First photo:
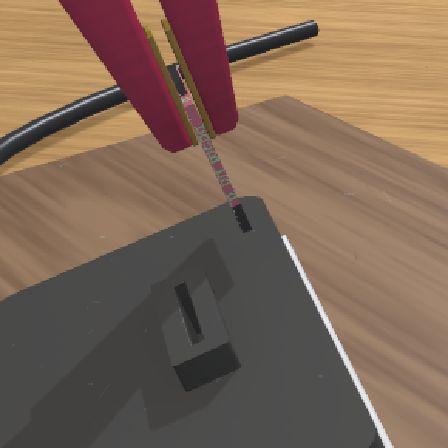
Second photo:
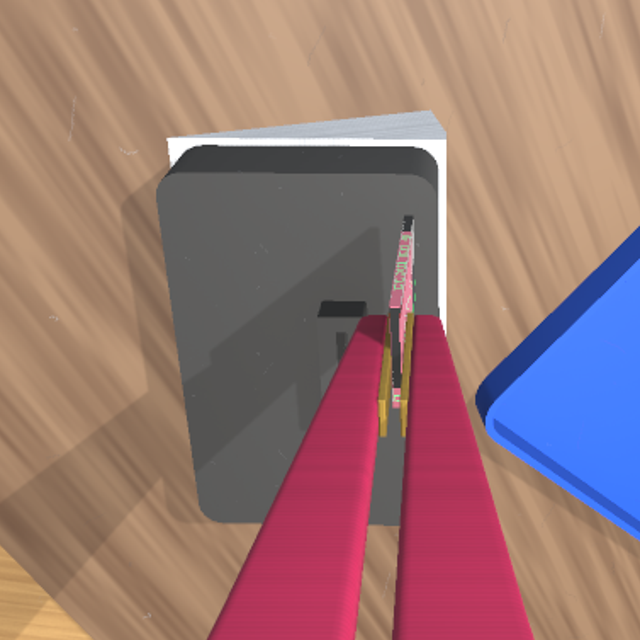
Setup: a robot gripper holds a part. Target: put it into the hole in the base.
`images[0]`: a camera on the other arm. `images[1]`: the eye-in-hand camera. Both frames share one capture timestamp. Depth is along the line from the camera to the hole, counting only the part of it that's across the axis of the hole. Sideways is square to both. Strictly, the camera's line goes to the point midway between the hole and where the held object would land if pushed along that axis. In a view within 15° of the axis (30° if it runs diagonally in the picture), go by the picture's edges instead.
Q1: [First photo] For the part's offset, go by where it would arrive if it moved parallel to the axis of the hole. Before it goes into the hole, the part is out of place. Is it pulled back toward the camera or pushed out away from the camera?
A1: Pushed out
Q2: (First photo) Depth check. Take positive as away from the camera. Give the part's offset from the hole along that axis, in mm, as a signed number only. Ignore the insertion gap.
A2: +32.1
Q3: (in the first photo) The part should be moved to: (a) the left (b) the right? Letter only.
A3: a
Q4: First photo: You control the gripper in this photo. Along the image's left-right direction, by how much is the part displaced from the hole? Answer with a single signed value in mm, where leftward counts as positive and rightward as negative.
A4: -17.9 mm
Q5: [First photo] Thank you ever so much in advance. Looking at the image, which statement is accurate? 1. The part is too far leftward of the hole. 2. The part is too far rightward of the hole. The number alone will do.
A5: 2
